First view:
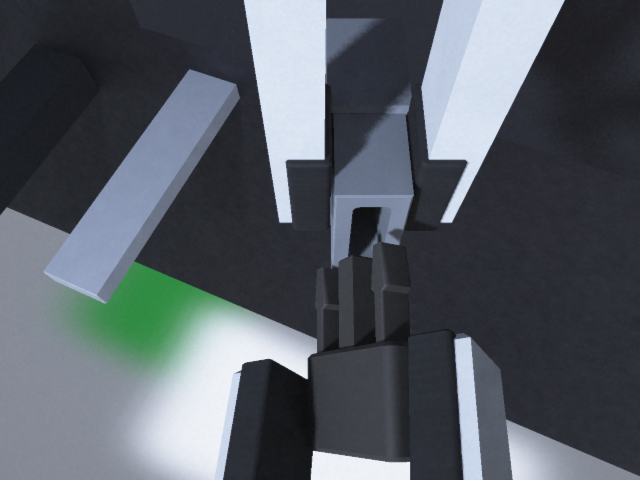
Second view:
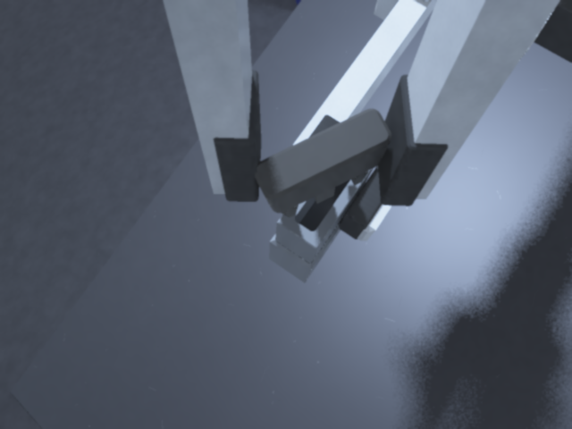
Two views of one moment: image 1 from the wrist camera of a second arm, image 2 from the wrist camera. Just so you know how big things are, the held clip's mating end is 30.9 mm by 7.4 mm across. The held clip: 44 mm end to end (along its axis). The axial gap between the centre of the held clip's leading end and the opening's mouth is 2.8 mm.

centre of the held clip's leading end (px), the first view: [358, 259]
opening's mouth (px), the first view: [366, 243]
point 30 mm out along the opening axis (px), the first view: [372, 368]
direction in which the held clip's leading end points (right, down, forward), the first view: [0.00, -0.96, 0.30]
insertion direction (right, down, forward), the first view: [0.00, -0.88, 0.48]
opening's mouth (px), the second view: [328, 190]
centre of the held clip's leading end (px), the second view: [320, 190]
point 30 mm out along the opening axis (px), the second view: [342, 151]
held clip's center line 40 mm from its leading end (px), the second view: [322, 156]
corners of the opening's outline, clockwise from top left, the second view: [342, 150], [362, 162], [313, 233], [292, 219]
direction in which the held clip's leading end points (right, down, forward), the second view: [0.06, 0.15, 0.99]
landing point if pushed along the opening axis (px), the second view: [319, 193]
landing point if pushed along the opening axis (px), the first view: [357, 248]
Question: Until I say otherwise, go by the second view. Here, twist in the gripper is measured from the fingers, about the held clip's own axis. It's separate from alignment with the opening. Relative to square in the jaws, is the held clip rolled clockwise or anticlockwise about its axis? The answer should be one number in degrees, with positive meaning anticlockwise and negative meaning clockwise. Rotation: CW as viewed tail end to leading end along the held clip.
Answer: 27
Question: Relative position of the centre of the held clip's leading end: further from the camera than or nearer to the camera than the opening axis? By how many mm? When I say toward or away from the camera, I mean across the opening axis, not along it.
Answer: nearer, 2.1 mm
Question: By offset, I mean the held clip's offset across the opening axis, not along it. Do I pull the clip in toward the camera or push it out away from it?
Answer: Push it out away from the camera, 2.1 mm.
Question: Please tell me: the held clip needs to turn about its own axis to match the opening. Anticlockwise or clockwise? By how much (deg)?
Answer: anticlockwise, 30°
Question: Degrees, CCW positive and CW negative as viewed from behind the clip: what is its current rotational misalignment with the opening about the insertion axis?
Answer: -30°
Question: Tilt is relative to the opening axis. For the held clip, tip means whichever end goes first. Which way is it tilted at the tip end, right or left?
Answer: right
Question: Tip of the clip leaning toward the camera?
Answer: No
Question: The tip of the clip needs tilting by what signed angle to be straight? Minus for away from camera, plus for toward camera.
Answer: +11°
